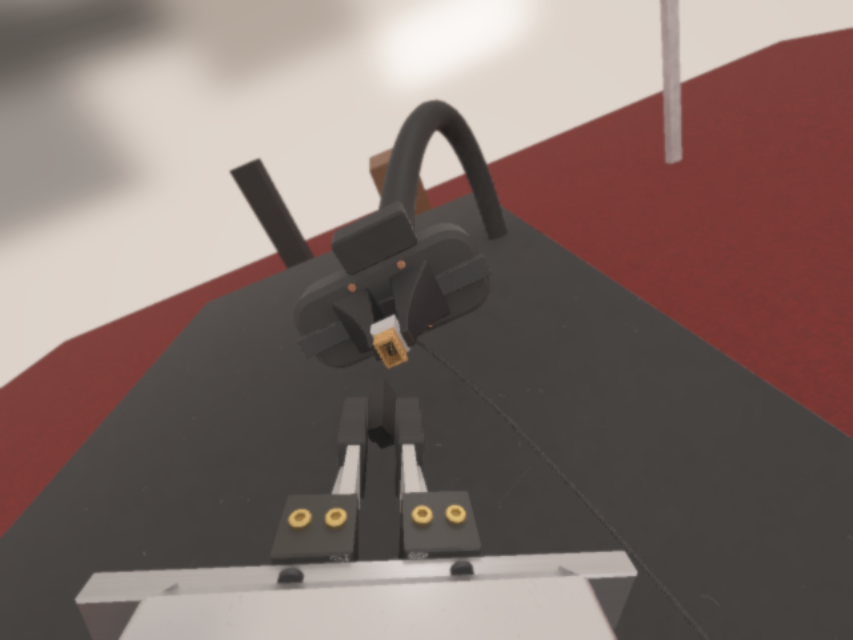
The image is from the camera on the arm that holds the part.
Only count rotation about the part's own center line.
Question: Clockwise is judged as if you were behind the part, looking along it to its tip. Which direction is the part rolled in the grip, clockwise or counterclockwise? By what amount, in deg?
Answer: 30° counterclockwise
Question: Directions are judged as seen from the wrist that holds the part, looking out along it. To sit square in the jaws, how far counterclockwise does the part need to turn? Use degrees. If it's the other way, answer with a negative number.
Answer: -30
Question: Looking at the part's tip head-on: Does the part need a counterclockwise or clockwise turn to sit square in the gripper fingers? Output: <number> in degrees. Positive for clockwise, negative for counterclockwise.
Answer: -30
